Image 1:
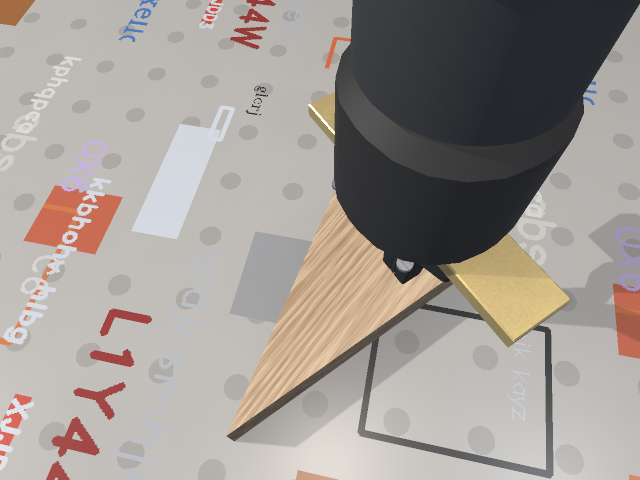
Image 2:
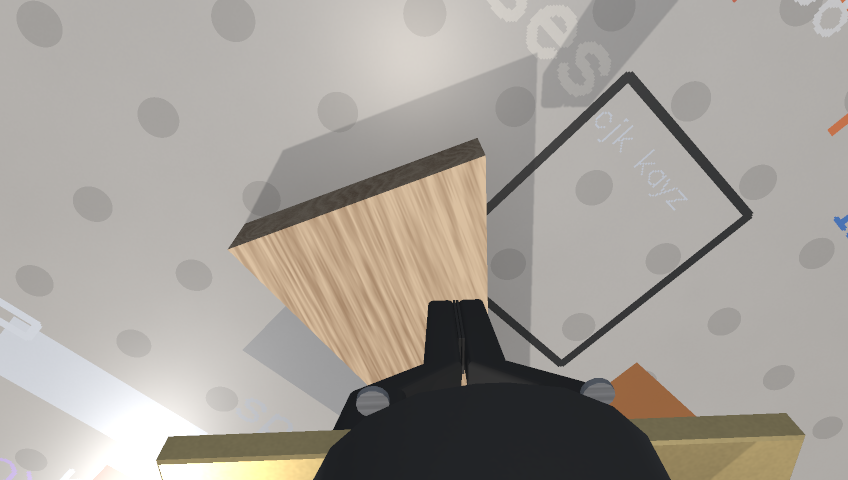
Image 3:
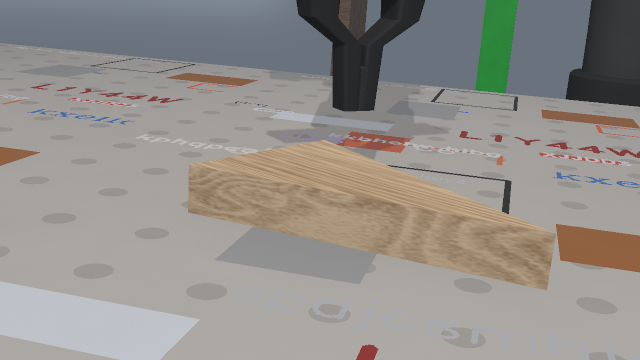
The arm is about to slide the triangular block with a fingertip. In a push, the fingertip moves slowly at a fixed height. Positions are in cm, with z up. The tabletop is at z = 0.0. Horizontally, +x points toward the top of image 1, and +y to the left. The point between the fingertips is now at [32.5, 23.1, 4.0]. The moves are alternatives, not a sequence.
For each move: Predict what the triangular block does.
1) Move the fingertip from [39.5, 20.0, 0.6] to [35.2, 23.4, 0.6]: It slides along with almost no turn.
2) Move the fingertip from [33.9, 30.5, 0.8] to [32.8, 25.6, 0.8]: It slides along with almost no turn.
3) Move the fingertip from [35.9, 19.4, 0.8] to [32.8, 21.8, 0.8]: It slides, and turns clockwise by about 20° (seen from above).
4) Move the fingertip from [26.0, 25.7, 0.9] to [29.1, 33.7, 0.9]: It slides, and turns clockwise by about 30° (seen from above).
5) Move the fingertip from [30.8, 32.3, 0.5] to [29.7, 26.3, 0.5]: It slides, and turns counterclockwise by about 25° (seen from above).
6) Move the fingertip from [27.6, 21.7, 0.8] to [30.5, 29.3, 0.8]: It slides, and turns clockwise by about 35° (seen from above).
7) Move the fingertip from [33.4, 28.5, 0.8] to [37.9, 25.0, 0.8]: It slides, and turns clockwise by about 10° (seen from above).
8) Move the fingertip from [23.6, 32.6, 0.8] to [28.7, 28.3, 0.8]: It slides along with almost no turn.
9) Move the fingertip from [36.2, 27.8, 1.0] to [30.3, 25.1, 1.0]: It slides, and turns counterclockwise by about 20° (seen from above).
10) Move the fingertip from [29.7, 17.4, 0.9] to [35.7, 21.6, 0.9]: It slides, and turns counterclockwise by about 30° (seen from above).
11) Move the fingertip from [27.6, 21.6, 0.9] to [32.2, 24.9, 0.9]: It slides along with almost no turn.
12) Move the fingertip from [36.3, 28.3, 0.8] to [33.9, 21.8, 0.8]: It slides, and turns clockwise by about 50° (seen from above).
